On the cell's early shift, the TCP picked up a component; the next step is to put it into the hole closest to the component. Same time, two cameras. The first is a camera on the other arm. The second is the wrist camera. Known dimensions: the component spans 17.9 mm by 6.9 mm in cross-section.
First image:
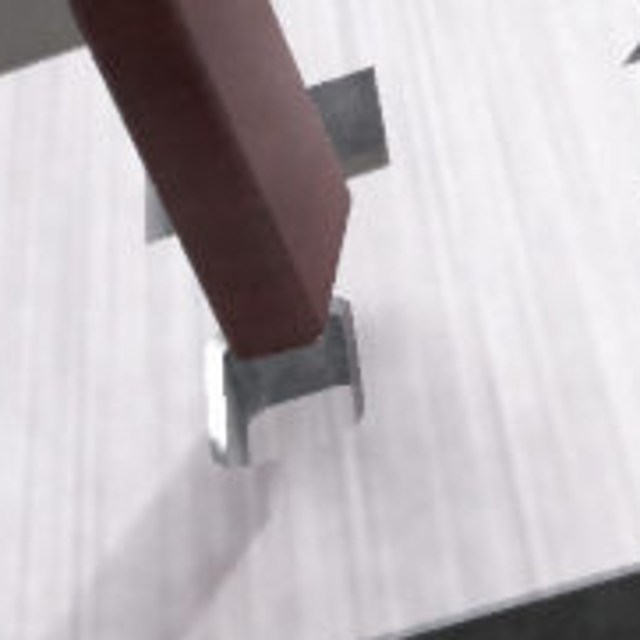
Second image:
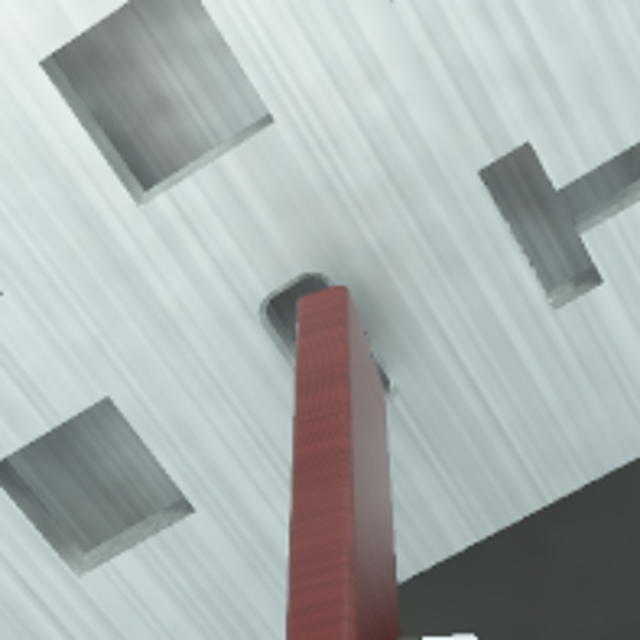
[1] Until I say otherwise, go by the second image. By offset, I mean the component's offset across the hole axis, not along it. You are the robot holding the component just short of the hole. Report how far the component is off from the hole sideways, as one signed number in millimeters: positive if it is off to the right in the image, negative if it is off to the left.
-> +1.7 mm
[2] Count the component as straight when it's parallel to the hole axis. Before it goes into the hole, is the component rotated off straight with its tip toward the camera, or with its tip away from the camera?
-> It's rotated with its tip toward the camera.
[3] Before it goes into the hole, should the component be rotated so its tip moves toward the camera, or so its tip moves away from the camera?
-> It should be rotated so its tip moves away from the camera.
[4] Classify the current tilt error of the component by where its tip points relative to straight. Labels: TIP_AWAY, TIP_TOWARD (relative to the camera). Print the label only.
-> TIP_TOWARD
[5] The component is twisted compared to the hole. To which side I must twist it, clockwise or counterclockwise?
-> Counterclockwise
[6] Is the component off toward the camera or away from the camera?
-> toward the camera
